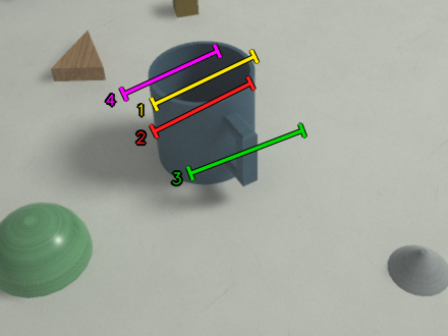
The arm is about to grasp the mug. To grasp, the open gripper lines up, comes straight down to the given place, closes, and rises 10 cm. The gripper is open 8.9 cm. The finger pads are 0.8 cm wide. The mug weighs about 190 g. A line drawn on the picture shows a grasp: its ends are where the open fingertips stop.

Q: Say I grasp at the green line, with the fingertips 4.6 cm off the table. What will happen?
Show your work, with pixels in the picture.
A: Open fingertips: [190, 173] and [302, 130]
Way in: clear.
The fingers overlap it by 2.1 cm from their tips.
Width at the pads: 1.1 cm
Once gripped, the pads press on it head-on.
Weight: about 190 g
Center of mass: [208, 122], 5.3 cm horizontally from the middle of where it's gripped
The pads can hold that.
Answer: It's held firmly, and lifts cleanly.
